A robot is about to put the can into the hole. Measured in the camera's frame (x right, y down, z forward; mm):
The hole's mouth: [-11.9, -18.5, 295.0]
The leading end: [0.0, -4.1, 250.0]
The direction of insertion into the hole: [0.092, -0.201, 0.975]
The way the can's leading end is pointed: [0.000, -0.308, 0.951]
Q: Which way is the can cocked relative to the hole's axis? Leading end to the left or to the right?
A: Left
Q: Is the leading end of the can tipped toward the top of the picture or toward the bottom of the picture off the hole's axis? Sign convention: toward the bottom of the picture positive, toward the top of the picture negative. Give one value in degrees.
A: -6
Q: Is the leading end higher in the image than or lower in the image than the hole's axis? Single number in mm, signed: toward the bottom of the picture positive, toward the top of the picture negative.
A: 5.0
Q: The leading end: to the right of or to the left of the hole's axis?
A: Right
